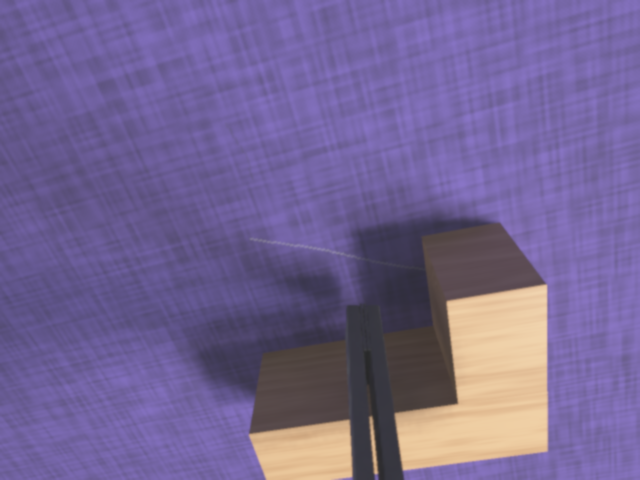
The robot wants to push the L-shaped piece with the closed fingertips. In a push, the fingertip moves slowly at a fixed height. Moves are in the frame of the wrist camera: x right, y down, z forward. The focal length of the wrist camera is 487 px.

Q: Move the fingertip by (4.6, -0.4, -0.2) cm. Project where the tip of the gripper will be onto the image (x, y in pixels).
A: (527, 309)

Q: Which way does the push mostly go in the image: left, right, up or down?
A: right

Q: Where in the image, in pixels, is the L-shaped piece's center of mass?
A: (415, 373)

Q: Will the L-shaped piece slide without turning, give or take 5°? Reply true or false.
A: false
